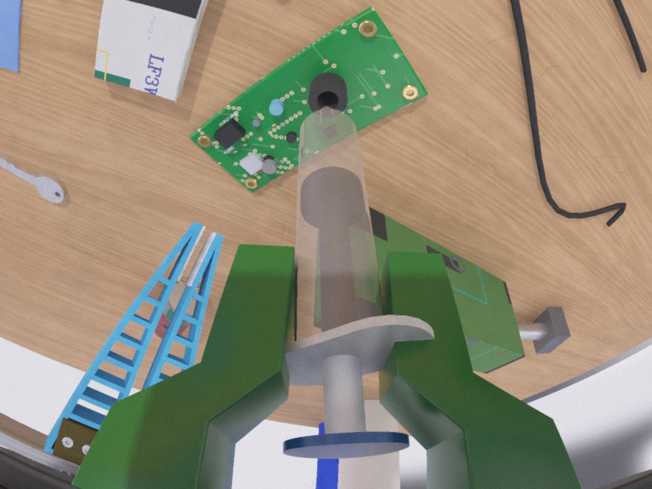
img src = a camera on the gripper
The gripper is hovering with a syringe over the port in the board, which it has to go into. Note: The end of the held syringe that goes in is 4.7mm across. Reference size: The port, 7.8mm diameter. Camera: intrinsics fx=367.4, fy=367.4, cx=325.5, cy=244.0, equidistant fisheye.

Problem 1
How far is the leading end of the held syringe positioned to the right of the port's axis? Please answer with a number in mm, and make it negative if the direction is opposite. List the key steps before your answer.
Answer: Tip at x=326, y=111, port at x=327, y=101
Gap along the axis ≈ 15.8 mm
Pushed straight in, it lands at x=327, y=89
Its miss has a component of 0.8 px left
Scale that way ≈ 2.93 px/mm
Offset = 0.8 / 2.93 = 0.3 mm
Final answer: -0.3
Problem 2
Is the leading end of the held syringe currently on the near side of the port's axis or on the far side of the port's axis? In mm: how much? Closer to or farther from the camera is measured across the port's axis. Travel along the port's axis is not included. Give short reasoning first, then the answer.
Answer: Tip at x=326, y=111, port at x=327, y=101
Gap along the axis ≈ 15.8 mm
Pushed straight in, it lands at x=327, y=89
Its miss has a component of 11.8 px to the near side
Scale that way ≈ 2.54 px/mm
Offset = 11.8 / 2.54 = 4.6 mm
Final answer: Near side, 4.6 mm
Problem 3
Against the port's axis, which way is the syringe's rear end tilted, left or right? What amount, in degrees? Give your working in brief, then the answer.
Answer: Tip at x=326, y=111
50 mm back along its center line: x=334, y=236
If it were straight, that would be at x=322, y=235
The difference has a component of 12.6 px right
At about 4.91 px/mm, that's 12.6 / 4.91 = 2.6 mm
Its rear end leans asin(2.6 / 50) = 3° that way, so its tip points left
Final answer: Right, 3°
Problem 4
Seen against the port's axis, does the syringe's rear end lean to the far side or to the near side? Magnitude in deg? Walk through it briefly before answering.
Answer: If it were straight, the syringe would be seen about 30° from end-on
It's seen about 30° from end-on
Its rear end leans 30 - 30 = 0°
Final answer: 0°
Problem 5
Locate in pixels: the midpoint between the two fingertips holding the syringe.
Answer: x=339, y=275
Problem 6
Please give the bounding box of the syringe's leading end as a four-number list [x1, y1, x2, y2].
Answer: [320, 106, 332, 116]
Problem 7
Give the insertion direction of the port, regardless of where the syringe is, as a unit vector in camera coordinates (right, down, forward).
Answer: [0.02, -0.77, 0.64]
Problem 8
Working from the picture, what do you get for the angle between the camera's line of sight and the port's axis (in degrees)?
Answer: 28°
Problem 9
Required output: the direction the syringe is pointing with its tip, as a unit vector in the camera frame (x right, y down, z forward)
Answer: [-0.03, -0.77, 0.63]
